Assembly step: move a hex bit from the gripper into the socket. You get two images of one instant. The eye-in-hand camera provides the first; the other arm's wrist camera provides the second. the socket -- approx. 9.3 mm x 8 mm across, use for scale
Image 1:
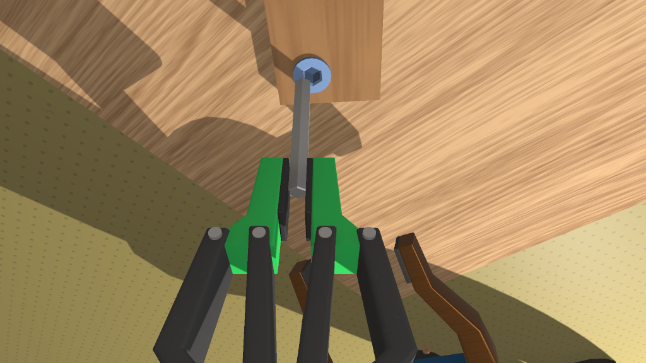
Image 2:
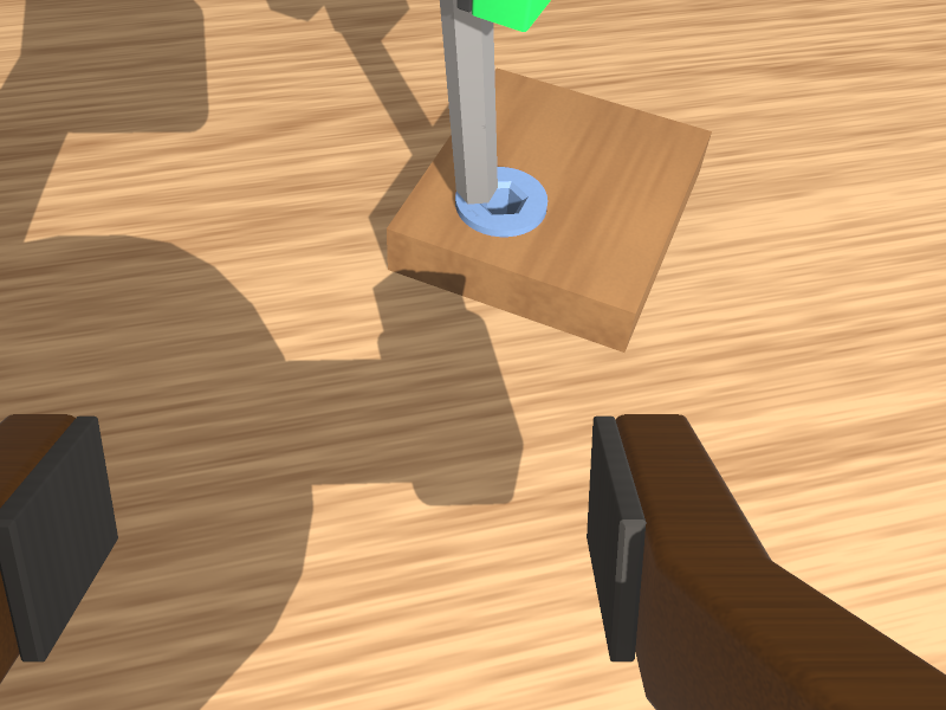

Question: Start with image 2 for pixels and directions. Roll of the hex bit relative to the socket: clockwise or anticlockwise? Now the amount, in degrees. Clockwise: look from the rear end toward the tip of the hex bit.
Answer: clockwise, 4°
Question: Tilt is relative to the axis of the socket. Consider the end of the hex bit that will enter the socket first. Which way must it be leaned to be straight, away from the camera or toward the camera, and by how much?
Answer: Toward the camera, 10°
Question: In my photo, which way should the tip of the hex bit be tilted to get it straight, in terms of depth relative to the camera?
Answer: Toward the camera
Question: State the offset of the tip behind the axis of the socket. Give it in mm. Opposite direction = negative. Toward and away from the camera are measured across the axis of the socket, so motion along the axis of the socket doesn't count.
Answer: -0.8
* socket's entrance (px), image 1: (311, 76)
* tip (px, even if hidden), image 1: (303, 83)
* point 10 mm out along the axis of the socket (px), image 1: (311, 86)
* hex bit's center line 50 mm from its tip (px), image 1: (299, 158)
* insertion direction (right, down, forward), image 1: [0.00, -0.68, 0.73]
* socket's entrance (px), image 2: (501, 197)
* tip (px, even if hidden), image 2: (477, 190)
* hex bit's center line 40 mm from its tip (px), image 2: (468, 48)
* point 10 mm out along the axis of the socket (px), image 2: (505, 161)
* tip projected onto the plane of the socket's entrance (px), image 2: (476, 198)
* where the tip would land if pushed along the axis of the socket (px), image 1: (303, 81)
